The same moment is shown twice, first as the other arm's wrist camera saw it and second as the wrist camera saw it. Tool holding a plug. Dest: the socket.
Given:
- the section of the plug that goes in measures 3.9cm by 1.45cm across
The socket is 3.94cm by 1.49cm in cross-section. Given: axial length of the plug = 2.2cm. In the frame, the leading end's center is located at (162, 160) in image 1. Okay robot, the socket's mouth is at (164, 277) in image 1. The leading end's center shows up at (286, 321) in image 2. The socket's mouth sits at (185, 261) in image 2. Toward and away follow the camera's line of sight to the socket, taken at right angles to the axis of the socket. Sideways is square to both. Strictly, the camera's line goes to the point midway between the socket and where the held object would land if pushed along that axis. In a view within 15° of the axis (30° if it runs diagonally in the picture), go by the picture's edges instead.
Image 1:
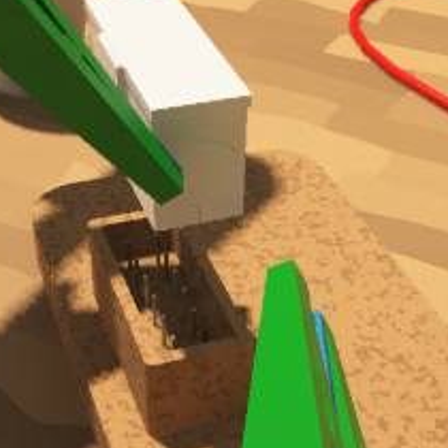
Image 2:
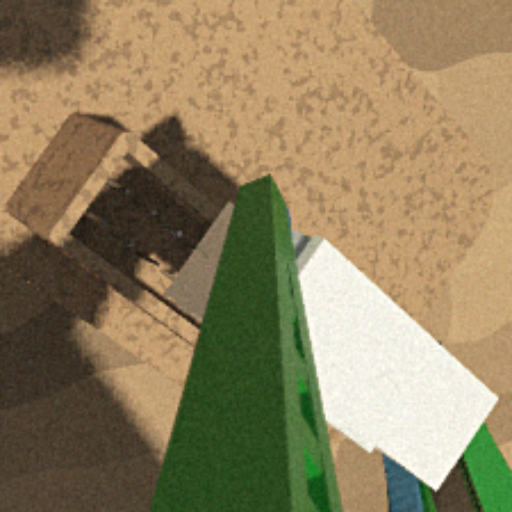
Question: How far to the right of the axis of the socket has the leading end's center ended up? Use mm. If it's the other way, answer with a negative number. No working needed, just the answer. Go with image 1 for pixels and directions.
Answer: 0.1
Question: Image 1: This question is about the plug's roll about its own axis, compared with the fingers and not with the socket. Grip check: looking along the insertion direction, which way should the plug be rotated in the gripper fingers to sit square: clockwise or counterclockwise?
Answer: Clockwise
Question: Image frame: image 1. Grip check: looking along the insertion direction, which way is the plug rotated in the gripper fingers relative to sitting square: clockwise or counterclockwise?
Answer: Counterclockwise
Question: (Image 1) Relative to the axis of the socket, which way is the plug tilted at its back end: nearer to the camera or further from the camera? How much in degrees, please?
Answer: Further, 0.1 deg
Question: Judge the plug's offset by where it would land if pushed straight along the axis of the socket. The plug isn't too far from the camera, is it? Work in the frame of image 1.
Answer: No, it isn't.
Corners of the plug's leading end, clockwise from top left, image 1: (94, 112), (169, 101), (242, 216), (154, 233)
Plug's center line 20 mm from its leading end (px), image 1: (160, 52)
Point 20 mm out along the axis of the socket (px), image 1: (162, 189)
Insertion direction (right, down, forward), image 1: [-0.02, 0.77, 0.63]
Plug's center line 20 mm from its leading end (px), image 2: (376, 370)
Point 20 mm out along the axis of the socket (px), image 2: (253, 298)
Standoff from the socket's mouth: 26.9 mm
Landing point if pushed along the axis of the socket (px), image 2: (191, 268)
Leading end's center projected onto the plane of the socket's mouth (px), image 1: (165, 282)
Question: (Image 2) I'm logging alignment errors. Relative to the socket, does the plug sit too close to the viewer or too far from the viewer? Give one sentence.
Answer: It sits too far from the viewer.
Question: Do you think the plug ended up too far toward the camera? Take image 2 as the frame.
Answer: No
